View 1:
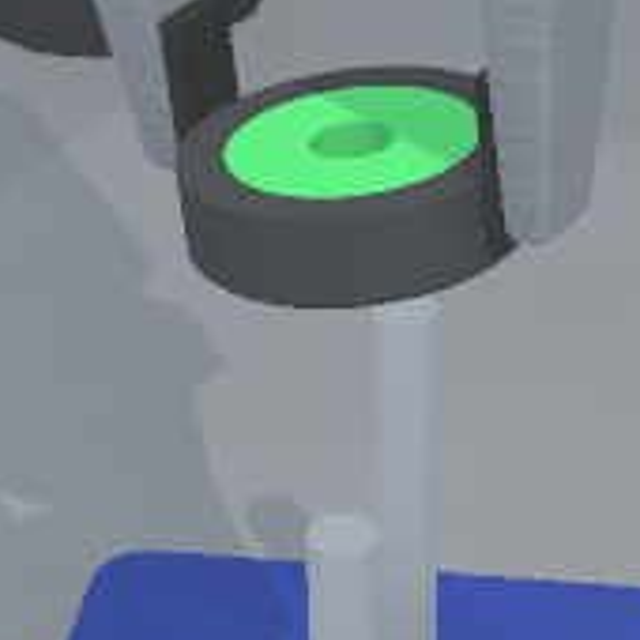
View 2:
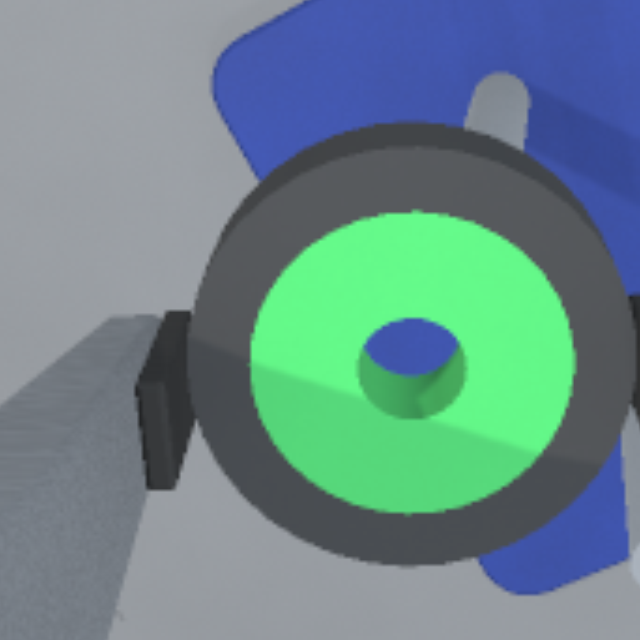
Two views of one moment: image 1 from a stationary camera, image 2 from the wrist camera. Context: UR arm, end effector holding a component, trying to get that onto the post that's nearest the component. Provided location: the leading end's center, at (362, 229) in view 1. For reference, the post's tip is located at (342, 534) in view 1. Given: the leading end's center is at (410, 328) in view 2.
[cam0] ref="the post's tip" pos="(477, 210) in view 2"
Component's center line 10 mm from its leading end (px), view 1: (353, 143)
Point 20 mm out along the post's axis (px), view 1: (339, 393)
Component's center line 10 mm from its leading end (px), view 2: (412, 367)
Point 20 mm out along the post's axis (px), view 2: (467, 260)
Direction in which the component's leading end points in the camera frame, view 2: [-0.01, -0.40, 0.92]
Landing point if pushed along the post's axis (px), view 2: (445, 207)
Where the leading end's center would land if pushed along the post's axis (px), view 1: (366, 546)
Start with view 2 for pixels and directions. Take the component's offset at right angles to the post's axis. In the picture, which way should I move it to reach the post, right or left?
right
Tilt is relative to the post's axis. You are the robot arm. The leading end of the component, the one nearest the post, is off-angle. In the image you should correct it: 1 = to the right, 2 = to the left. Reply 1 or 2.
1
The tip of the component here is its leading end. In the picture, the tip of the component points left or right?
left
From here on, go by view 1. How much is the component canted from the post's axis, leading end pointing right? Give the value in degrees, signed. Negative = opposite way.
+4.9
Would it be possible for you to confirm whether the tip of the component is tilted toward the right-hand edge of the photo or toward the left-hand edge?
It is tilted toward the right-hand edge.
